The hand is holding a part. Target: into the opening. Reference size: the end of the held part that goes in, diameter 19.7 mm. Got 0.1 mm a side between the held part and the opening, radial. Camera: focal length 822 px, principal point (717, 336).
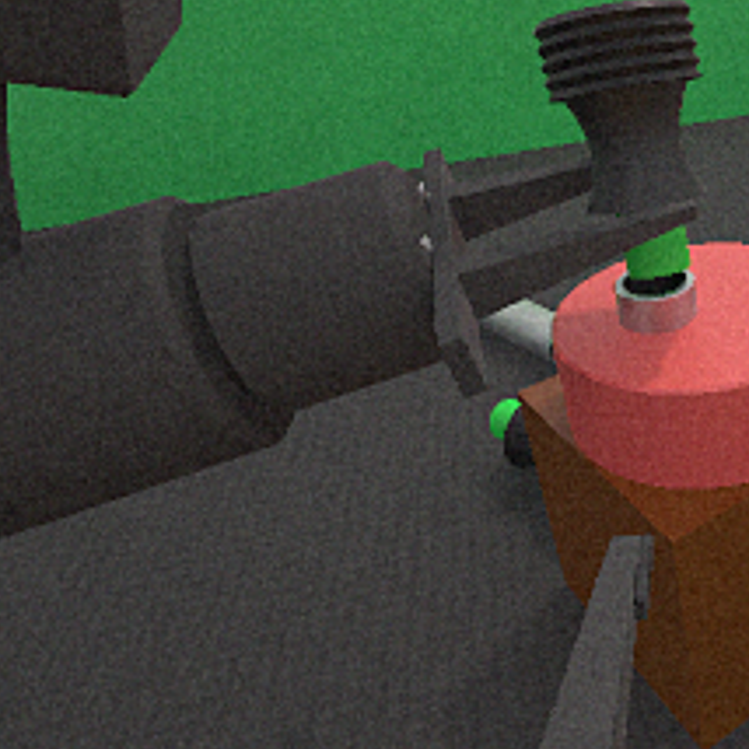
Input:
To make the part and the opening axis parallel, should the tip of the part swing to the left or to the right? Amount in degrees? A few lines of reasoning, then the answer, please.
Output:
Tip at (660, 271)
50 mm back along its center line: (628, 104)
If it were straight, that would be at (638, 108)
The difference has a component of 9.5 px to the left
At about 3.54 px/mm, that's 9.5 / 3.54 = 2.7 mm
Its rear end leans asin(2.7 / 50) = 3° that way, so its tip points to the right
Answer: Left, 3°

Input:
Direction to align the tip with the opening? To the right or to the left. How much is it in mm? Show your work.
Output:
Tip at (660, 271), opening at (654, 280)
Gap along the axis ≈ 2.8 mm
Pushed straight in, it lands at (661, 279)
Its miss has a component of 7.3 px to the right
Scale that way ≈ 3.25 px/mm
Offset = 7.3 / 3.25 = 2.2 mm
Answer: Left, 2.2 mm

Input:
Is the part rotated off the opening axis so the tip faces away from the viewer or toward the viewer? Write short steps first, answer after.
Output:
If it were straight, the part would be seen about 64° from end-on
It's seen about 80° from end-on
Its rear end leans 80 - 64 = 16° away from the viewer, so its tip points toward the viewer
Answer: Toward

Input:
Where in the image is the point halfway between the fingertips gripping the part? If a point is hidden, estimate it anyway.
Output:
(677, 179)

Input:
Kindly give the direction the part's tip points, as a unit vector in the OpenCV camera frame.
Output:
[0.17, 0.95, 0.25]

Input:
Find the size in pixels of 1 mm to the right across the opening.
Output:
3.3
